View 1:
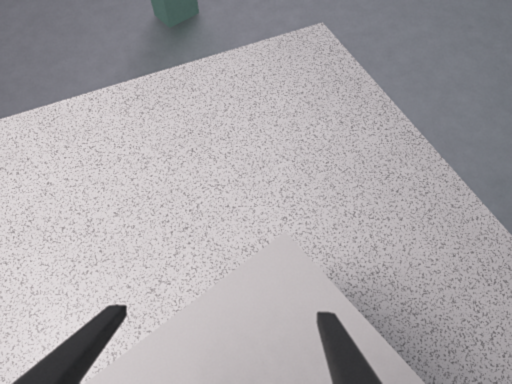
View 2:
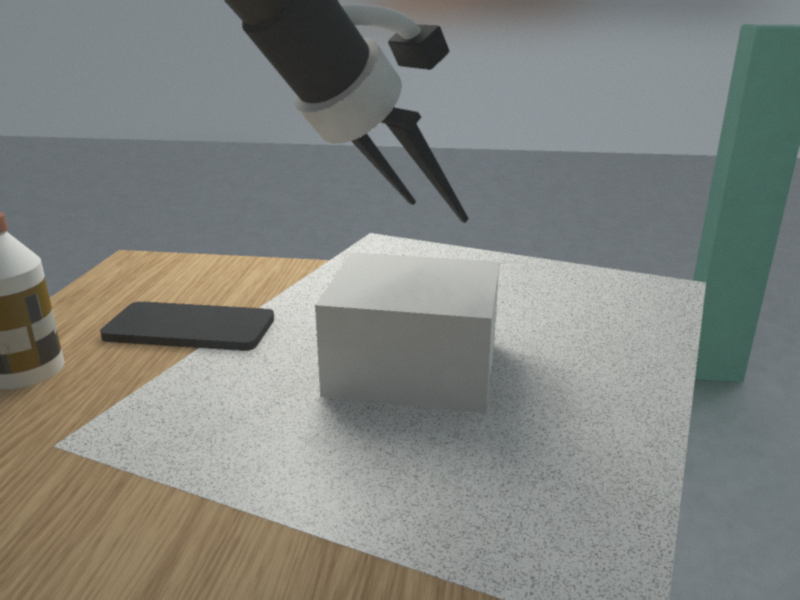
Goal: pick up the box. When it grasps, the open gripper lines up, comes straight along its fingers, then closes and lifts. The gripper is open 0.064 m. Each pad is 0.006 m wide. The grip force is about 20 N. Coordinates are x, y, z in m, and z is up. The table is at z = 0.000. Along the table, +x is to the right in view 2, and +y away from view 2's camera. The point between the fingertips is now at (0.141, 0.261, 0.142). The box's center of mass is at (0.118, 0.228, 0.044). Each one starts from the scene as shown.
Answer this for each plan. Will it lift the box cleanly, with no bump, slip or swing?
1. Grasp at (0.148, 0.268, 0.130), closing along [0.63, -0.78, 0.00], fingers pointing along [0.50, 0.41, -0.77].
No
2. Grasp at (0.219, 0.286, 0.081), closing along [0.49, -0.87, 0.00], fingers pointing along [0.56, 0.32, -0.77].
No
